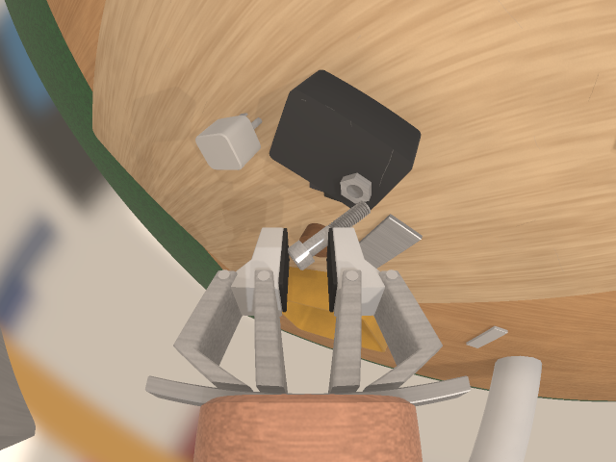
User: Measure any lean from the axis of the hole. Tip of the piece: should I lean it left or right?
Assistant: Left.

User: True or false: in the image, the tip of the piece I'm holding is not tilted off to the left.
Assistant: True

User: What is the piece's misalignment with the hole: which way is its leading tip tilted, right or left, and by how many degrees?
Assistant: Right, 26 degrees

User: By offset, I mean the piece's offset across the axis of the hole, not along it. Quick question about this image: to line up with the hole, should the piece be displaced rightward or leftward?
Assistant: It should be displaced leftward.

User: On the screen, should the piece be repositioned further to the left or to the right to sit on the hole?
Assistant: It should be repositioned further to the left.

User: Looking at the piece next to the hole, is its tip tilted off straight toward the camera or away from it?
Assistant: Its tip is tilted off toward the camera.

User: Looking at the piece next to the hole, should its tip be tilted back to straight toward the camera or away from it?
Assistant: Its tip should be tilted back away from the camera.

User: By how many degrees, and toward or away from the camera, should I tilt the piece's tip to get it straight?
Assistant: 20 degrees, away from the camera.
